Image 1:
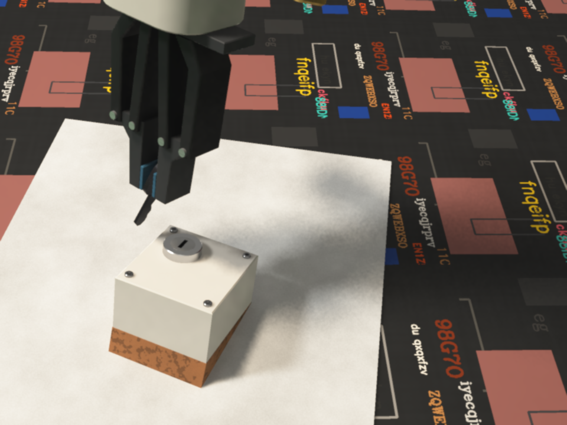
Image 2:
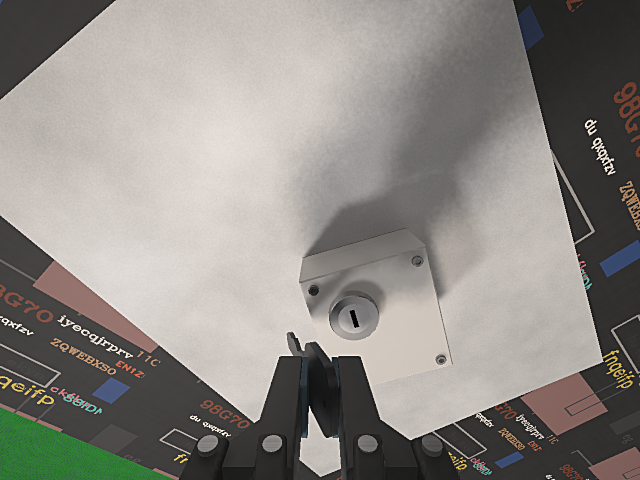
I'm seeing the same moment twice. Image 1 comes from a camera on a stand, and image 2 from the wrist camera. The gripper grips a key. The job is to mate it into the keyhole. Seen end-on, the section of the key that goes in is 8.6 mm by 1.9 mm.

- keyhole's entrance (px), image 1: [182, 243]
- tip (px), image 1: [137, 224]
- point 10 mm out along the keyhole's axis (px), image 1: [184, 229]
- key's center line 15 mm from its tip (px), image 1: [147, 207]
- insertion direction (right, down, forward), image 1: [-0.14, 0.84, 0.52]
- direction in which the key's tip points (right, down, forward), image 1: [-0.47, 0.68, 0.57]
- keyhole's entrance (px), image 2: [354, 318]
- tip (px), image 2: [288, 335]
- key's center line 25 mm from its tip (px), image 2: [305, 362]
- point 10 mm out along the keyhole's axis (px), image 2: [356, 330]
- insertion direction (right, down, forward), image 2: [0.00, -0.26, 0.97]
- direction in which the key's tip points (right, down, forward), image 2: [-0.34, -0.13, 0.93]
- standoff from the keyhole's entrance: 1.6 mm
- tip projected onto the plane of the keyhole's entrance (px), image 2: [289, 334]
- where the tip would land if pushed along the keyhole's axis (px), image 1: [137, 226]

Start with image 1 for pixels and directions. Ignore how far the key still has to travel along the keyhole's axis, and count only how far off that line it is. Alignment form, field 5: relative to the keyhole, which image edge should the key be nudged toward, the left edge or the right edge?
Right edge

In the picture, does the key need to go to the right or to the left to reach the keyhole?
It needs to go to the right.

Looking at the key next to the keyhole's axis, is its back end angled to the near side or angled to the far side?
near side

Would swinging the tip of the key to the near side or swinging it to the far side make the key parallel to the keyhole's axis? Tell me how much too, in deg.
9.1° to the near side

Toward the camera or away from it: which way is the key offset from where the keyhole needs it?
Away

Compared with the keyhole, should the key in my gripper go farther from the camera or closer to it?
It should go closer to the camera.

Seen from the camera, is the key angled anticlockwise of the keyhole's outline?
No

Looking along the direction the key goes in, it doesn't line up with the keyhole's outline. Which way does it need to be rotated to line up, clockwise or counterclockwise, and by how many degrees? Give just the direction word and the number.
counterclockwise 16.9

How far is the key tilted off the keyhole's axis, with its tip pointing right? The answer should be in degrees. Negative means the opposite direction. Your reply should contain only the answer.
-19.0

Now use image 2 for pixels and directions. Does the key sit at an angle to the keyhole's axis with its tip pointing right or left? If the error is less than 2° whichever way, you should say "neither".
left

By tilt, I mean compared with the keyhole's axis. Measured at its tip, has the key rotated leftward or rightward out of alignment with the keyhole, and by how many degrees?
Leftward, 20.0°
